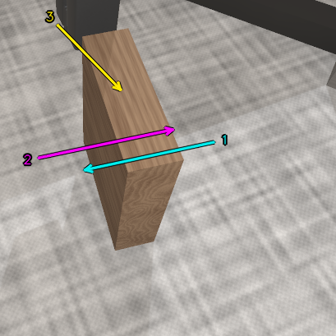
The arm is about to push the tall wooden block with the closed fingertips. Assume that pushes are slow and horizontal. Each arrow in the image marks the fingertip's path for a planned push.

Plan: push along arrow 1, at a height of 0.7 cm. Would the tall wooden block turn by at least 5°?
Yes
